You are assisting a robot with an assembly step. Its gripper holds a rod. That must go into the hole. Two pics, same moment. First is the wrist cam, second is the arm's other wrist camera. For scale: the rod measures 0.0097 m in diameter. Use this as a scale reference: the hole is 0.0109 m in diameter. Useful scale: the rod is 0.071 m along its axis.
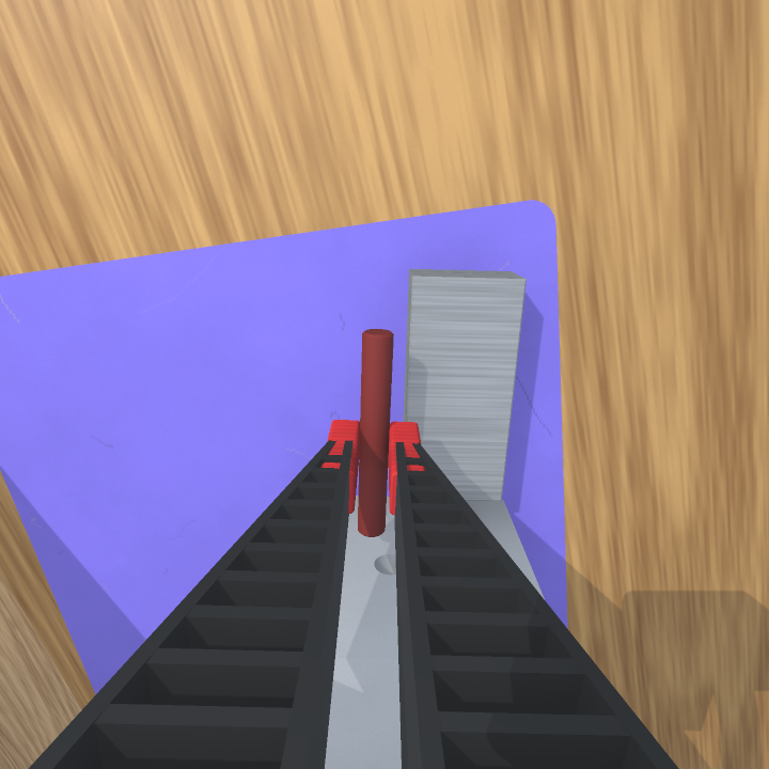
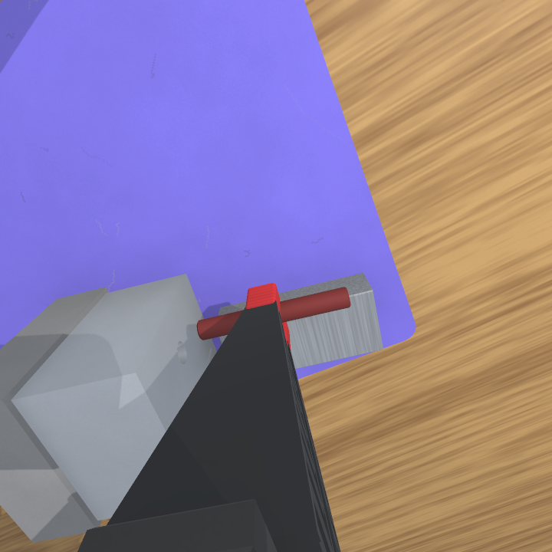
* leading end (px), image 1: (371, 530)
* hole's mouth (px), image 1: (389, 564)
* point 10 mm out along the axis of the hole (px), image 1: (391, 540)
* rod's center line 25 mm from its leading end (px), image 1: (373, 466)
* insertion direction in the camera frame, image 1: [-0.04, 0.95, 0.32]
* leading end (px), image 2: (200, 330)
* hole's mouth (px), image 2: (182, 352)
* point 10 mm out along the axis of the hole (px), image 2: (202, 348)
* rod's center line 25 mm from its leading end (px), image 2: (251, 318)
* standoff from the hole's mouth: 10.5 mm
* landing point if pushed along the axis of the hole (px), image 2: (179, 335)
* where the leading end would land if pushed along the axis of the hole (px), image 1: (370, 555)

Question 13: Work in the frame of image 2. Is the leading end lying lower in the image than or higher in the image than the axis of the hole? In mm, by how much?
8.3 mm higher

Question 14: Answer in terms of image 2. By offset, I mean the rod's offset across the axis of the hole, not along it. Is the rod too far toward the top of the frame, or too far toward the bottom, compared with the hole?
Too far toward the top

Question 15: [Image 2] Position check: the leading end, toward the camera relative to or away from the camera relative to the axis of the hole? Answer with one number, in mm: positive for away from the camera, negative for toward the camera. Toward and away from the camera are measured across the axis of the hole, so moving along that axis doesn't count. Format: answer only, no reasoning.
0.5

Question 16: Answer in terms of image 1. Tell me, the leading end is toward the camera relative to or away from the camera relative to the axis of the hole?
away

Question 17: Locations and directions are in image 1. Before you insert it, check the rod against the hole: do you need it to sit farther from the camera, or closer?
Closer

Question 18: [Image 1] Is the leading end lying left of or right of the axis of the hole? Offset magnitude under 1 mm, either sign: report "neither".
left

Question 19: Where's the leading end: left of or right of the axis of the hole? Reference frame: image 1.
left
